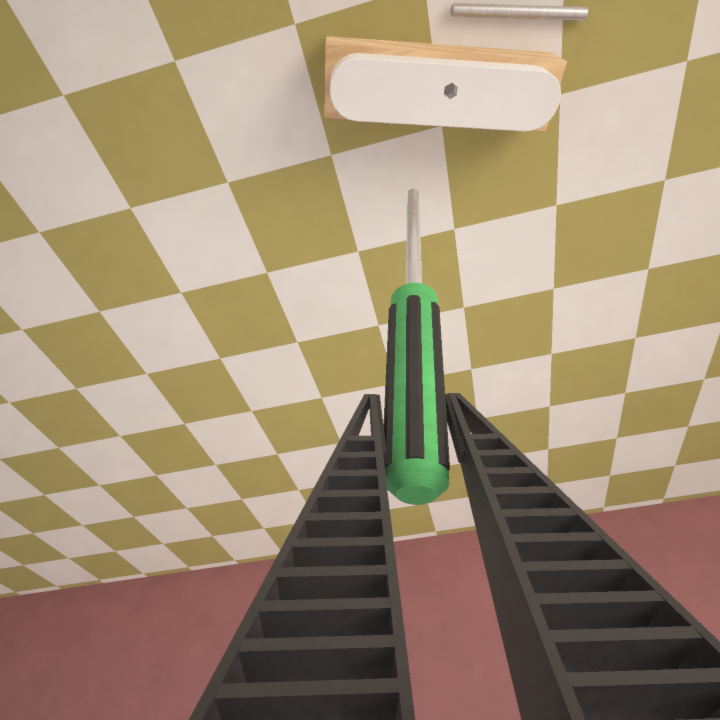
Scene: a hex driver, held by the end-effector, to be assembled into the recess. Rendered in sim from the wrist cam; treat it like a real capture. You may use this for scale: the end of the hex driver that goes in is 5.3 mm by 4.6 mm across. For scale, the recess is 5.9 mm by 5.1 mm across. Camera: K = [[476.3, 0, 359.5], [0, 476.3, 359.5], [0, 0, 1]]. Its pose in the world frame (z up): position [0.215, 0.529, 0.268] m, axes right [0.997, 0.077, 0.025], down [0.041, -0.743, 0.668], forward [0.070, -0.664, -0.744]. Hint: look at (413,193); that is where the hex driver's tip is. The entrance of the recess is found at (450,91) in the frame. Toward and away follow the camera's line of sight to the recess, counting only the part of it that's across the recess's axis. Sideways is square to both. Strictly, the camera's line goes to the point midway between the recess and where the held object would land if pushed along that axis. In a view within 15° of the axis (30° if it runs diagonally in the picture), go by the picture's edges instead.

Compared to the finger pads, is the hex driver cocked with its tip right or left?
Right

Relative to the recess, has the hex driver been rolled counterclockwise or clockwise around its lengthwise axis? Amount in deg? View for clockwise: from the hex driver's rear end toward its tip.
Counterclockwise, 3°

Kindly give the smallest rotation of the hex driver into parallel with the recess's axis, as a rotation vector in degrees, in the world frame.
[-6, 5, 0]

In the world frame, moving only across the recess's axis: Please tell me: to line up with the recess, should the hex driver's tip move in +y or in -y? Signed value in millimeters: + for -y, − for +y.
-38.6

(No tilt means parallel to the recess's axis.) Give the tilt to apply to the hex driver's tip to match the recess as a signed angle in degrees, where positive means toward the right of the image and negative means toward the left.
-7°

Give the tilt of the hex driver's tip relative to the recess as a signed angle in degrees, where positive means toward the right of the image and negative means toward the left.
+7°

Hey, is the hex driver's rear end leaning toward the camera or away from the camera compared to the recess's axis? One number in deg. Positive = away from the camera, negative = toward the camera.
2

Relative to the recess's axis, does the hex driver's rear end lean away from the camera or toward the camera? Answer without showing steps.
Away

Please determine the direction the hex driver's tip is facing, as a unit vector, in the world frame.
[0.09, 0.10, -0.99]

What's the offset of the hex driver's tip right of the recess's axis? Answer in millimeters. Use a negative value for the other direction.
-28.5

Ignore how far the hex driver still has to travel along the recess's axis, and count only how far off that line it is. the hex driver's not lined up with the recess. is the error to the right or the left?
to the left

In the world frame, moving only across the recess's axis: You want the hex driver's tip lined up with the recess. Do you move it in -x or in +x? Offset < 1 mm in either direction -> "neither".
+x

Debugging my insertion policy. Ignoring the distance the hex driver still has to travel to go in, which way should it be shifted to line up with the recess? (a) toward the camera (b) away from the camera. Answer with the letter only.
a

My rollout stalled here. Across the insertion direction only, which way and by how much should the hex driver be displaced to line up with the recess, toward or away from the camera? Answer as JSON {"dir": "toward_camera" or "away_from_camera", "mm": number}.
{"dir": "toward_camera", "mm": 27.7}

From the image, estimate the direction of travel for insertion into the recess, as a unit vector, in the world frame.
[0.00, 0.00, -1.00]
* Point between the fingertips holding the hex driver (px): (411,399)
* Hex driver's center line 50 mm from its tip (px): (413,262)
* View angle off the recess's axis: 16°
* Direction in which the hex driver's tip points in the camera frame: [0.07, -0.73, 0.68]
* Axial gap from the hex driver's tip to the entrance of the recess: 5.4 mm
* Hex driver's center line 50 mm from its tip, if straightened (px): (428,252)
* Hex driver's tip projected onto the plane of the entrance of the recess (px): (411,188)
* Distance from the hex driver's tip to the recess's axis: 39.7 mm
